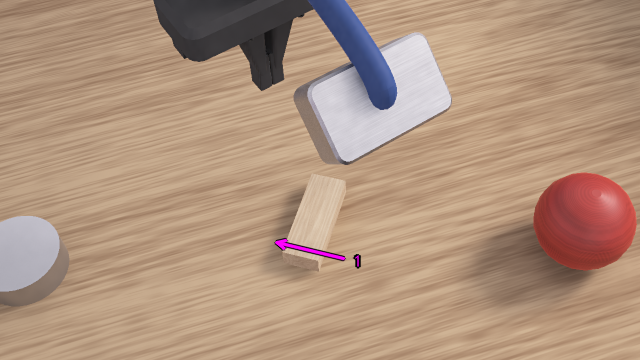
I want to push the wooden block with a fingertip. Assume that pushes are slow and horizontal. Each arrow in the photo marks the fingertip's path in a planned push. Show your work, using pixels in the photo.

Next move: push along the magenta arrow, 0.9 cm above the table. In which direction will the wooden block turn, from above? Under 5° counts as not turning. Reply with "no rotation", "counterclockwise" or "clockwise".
Center of mass: (315, 221)
Path: (343, 258) to (277, 242)
Looking along the push, its line passes 2.7 cm left of the center of mass.
Pushing on the left turns it clockwise.
Answer: clockwise
